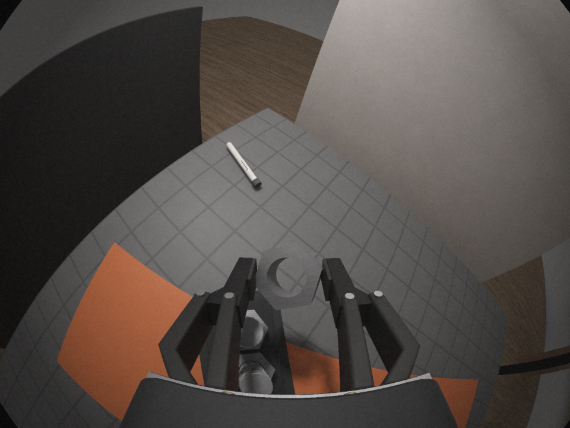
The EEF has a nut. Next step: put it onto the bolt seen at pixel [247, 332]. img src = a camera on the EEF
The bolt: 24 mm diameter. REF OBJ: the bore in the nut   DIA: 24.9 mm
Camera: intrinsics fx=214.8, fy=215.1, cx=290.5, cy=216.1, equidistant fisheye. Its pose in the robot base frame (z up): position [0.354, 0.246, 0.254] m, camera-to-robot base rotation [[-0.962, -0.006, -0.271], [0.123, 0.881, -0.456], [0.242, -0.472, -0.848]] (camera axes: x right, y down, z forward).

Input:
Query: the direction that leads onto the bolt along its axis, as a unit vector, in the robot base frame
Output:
[0.00, 0.00, -1.00]
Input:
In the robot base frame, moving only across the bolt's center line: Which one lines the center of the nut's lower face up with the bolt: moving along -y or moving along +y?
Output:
+y
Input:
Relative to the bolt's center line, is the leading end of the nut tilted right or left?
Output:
right
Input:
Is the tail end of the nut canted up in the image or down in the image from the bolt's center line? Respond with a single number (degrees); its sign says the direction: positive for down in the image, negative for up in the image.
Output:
+18
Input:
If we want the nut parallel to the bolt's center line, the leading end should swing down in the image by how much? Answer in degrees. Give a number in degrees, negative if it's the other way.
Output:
+18
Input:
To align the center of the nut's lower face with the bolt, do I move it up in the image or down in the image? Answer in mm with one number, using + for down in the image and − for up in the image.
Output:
+42
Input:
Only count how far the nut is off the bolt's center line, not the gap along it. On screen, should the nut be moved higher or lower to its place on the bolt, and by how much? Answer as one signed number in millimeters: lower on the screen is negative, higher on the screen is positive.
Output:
-42 mm
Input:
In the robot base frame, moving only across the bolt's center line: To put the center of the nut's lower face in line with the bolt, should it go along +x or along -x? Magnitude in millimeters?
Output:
+x, 34 mm
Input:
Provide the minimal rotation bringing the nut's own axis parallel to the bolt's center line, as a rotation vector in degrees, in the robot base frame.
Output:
[16, -29, 0]
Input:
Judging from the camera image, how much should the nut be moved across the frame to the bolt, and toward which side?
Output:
29 mm toward the left
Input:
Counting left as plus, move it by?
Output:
29 mm
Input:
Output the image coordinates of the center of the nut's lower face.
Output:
(293, 274)
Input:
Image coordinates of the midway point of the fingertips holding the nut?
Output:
(289, 269)
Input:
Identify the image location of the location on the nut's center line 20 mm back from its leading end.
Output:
(286, 277)
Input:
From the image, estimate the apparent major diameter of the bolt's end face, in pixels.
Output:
31 px
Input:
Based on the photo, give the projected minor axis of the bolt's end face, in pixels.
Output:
29 px
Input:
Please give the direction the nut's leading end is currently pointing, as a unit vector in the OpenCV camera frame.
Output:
[0.22, 0.17, 0.96]
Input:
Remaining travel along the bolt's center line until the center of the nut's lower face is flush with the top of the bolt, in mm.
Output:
Hard to tell when looking along the axis: roughly 13 to 29 mm. A look from the side would help.
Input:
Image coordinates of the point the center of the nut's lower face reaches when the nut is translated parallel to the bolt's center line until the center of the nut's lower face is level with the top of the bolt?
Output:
(288, 279)
